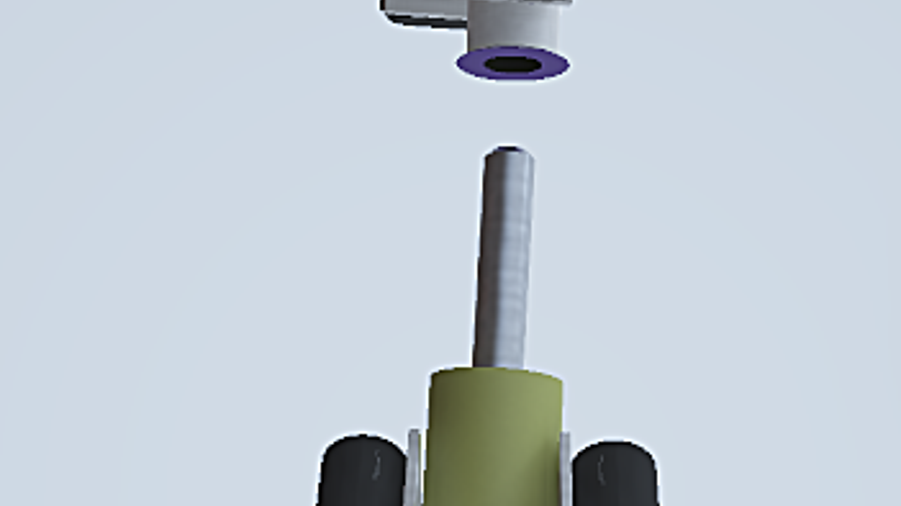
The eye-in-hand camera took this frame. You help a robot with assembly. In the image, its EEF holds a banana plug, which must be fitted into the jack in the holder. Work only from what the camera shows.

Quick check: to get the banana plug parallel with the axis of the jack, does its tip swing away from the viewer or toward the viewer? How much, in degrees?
4 deg toward

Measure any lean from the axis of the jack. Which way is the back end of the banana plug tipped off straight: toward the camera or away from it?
The back end is tipped toward the camera.

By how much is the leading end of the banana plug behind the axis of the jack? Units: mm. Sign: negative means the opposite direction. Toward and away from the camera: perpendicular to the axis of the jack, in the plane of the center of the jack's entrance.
-2

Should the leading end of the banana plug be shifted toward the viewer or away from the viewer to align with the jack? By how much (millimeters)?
2 mm away

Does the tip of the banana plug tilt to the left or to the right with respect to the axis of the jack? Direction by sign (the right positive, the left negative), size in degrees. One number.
2

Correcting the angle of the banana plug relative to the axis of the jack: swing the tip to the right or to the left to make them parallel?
left

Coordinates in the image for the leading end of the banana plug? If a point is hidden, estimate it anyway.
[510, 151]

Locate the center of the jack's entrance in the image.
[512, 64]

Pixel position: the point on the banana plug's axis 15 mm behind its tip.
[499, 341]

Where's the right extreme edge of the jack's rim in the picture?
[542, 64]

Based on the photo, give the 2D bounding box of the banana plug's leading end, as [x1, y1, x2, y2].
[492, 146, 527, 157]

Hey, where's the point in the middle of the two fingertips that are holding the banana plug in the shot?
[488, 493]

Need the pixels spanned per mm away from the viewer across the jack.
3.8

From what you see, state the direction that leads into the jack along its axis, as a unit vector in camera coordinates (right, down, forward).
[0.02, -1.00, 0.04]

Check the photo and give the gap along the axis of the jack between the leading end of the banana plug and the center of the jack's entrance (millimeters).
8

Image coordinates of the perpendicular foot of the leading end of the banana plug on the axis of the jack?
[510, 159]

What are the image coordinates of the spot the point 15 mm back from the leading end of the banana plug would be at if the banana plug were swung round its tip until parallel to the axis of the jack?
[505, 344]

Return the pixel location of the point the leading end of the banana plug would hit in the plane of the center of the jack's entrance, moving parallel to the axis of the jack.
[512, 54]
